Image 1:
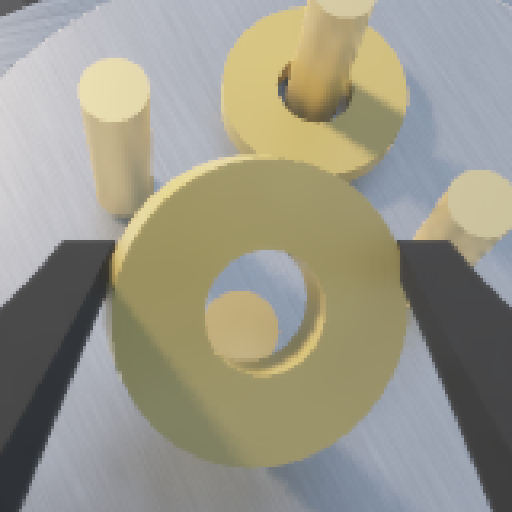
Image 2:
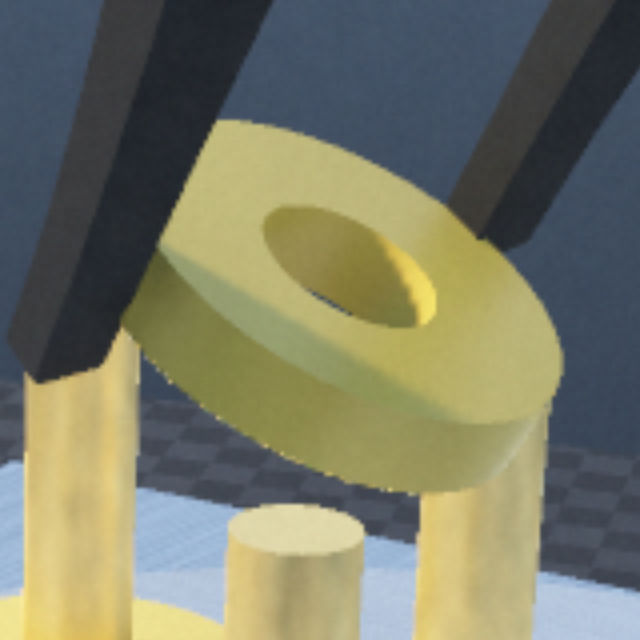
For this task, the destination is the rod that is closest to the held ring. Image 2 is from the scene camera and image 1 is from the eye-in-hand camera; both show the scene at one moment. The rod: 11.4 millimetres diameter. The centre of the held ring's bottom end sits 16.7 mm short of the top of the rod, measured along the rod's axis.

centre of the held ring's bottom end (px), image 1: (249, 301)
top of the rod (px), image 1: (240, 329)
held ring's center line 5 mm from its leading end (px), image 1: (260, 308)
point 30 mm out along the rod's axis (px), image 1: (256, 272)
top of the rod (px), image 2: (296, 529)
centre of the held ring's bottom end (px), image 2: (307, 337)
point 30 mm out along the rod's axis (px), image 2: (312, 180)
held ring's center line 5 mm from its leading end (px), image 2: (335, 290)
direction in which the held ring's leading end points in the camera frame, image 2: [-0.39, 0.75, 0.54]
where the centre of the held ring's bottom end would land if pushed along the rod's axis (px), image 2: (298, 529)
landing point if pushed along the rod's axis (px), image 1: (241, 329)
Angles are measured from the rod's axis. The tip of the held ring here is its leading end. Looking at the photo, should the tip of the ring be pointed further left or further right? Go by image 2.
It should be pointed further right.
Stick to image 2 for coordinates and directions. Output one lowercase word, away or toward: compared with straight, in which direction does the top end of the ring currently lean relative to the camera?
toward
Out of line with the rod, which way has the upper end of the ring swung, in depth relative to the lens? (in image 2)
Toward the lens
